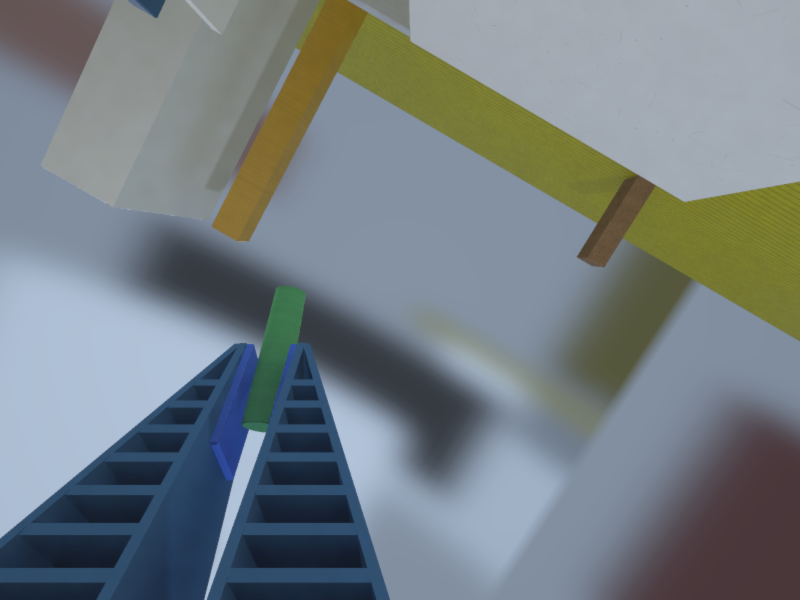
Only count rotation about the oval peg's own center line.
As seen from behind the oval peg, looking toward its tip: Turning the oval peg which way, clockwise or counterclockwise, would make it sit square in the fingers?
counterclockwise

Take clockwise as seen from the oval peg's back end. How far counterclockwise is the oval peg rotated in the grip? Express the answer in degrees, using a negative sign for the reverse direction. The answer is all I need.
-17.9

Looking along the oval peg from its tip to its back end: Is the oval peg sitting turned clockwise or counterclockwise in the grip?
counterclockwise

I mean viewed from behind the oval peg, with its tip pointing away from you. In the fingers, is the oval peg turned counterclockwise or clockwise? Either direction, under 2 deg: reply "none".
clockwise
